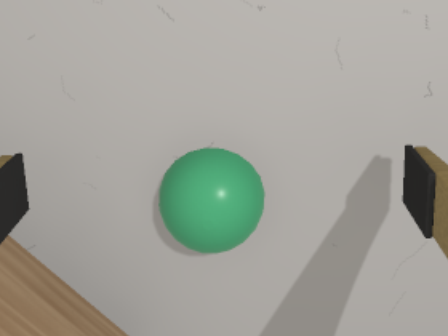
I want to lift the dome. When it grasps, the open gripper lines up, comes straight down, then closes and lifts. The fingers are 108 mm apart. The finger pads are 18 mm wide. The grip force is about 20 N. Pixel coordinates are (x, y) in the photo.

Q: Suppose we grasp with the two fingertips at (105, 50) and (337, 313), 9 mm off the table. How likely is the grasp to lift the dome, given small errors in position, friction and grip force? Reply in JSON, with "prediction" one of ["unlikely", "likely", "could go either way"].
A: {"prediction": "could go either way"}
